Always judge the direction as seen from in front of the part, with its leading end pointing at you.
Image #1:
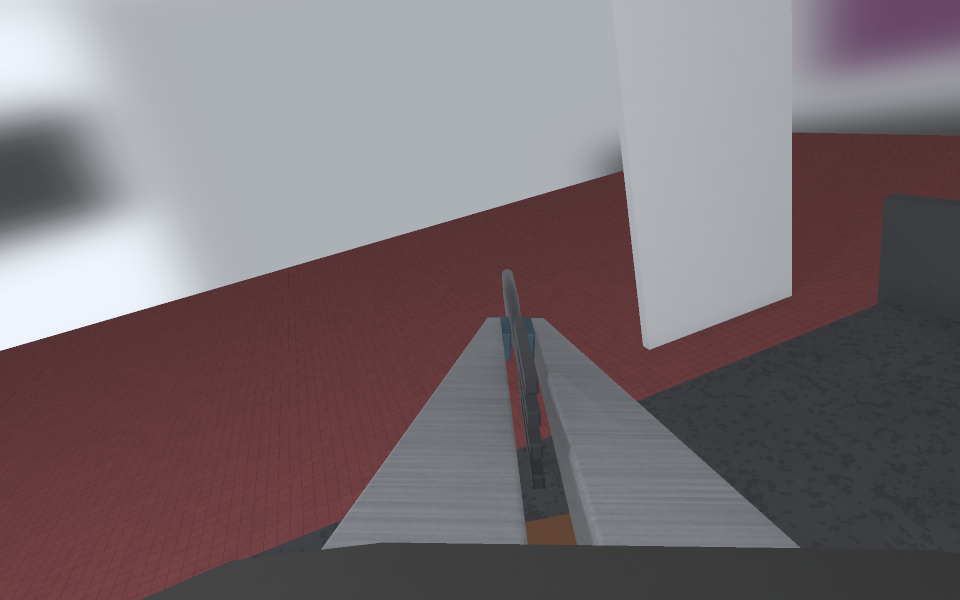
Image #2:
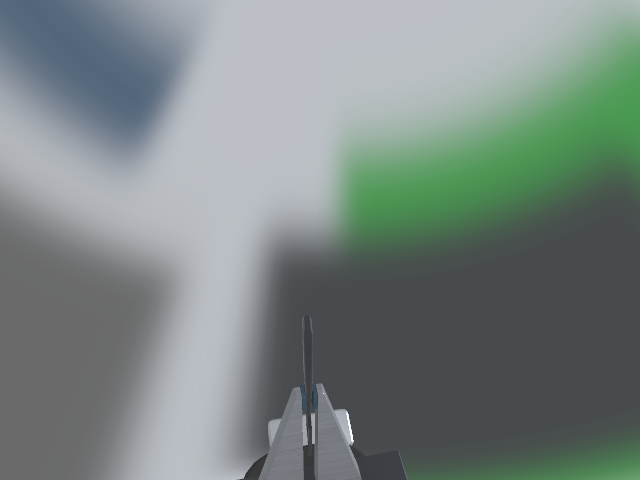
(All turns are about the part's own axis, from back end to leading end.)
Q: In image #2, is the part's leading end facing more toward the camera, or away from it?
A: Toward
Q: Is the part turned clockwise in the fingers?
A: Yes
